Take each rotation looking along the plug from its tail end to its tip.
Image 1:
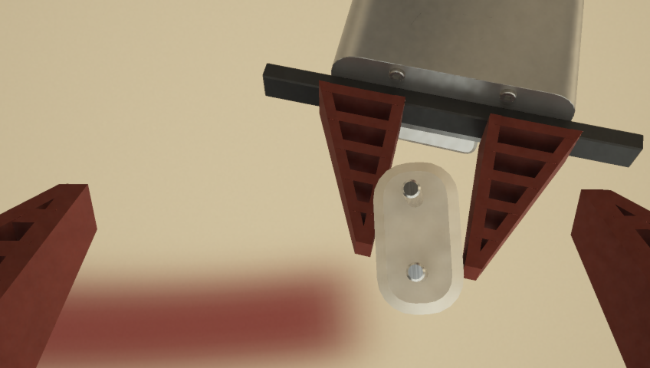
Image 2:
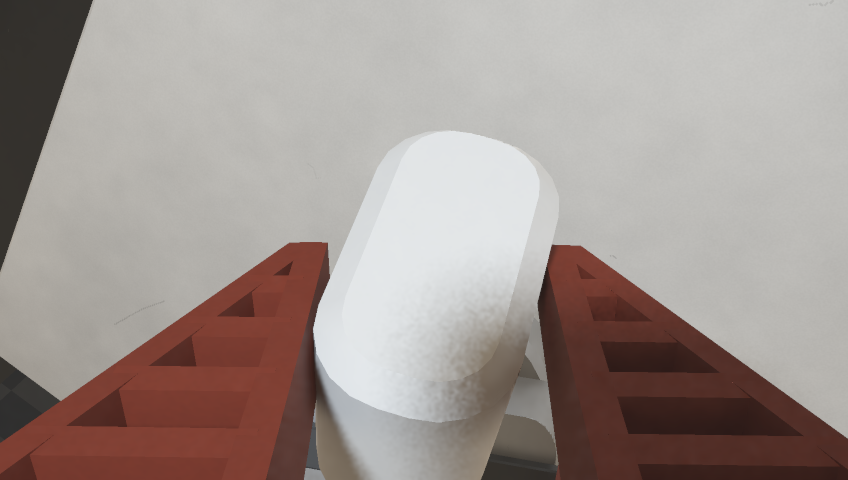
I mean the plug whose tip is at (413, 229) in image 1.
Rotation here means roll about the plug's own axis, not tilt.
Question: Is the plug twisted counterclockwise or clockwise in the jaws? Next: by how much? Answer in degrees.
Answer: Clockwise, 15°
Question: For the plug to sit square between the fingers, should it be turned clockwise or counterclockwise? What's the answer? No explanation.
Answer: Counterclockwise
